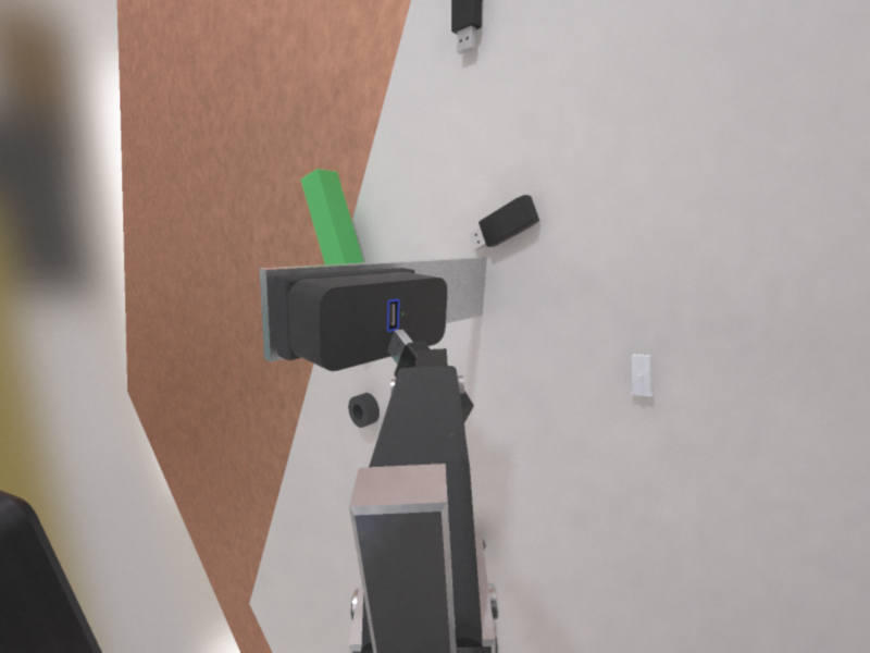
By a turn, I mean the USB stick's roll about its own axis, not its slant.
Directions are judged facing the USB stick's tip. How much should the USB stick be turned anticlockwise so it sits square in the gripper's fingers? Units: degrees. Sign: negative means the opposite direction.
-12
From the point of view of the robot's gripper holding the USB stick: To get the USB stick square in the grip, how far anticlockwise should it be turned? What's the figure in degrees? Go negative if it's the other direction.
12
